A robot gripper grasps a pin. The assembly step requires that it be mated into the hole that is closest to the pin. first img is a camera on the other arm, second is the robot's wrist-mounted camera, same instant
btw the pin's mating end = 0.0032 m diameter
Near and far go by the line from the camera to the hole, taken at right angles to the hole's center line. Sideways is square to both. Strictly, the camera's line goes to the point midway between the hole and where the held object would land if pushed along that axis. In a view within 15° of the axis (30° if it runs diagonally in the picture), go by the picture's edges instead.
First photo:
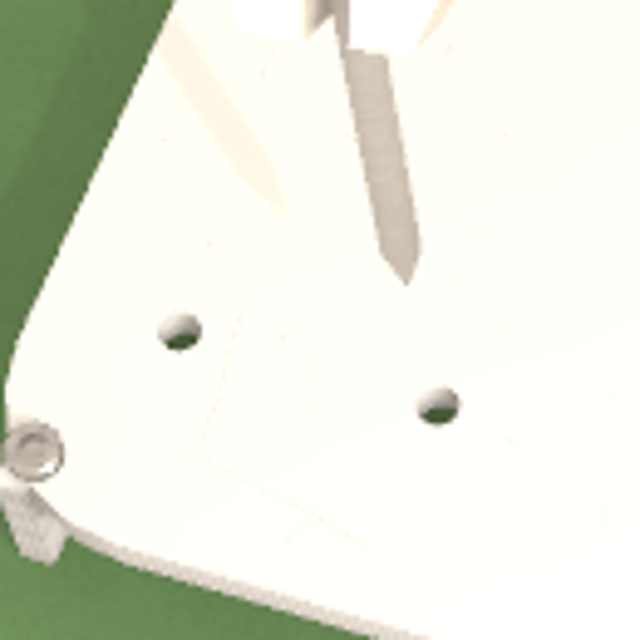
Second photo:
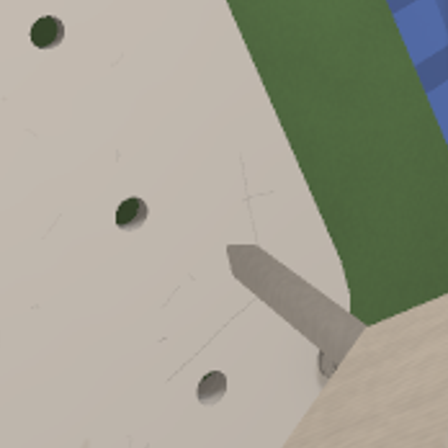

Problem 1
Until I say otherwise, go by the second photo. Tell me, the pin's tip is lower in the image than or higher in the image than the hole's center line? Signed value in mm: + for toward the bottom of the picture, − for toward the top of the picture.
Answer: -2.0
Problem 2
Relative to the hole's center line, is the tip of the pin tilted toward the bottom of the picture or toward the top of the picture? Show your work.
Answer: Tip at x=228, y=247
20 mm back along its center line: x=322, y=321
If it were straight, that would be at x=327, y=304
The difference has a component of 17.0 px toward the bottom of the picture
At about 14.56 px/mm, that's 17.0 / 14.56 = 1.2 mm
Its rear end leans asin(1.2 / 20) = 3° that way, so its tip points toward the top of the picture
Answer: up
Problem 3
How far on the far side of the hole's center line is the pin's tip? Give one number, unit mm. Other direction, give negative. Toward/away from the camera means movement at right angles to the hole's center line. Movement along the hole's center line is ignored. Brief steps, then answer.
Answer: The second photo: tip at x=228, y=247, hole at x=131, y=214
The first photo: tip at x=407, y=282, hole at x=437, y=405
Let g be the gap along the axis, d the offset away from the second photo's camera, and s the offset downward in the second photo
s ≈ -2.0 mm
In the second photo it looks 9.3 mm out along the axis: 0.36 g + 0.93 d + 0.02 s = 9.3
In the first photo it looks 9.6 mm out along the axis: 0.48 g - 0.02 d + 0.88 s = 9.6
Solving: g = 23.7 mm, d = 0.9 mm
Answer: 0.9
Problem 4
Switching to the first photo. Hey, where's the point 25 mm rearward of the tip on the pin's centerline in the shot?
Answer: x=370, y=89
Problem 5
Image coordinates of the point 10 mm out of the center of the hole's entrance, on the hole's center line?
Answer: x=428, y=346
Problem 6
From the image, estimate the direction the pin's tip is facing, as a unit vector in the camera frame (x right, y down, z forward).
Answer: [0.05, 0.49, 0.87]
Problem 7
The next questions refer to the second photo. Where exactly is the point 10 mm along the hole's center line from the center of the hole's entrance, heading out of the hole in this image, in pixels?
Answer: x=160, y=232
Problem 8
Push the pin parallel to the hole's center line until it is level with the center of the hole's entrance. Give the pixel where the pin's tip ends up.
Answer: x=148, y=201
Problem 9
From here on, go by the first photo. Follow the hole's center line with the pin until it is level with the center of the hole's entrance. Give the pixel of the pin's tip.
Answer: x=430, y=428
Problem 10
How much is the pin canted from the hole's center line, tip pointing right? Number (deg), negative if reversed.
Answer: 1
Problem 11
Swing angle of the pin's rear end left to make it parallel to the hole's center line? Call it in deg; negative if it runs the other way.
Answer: -1
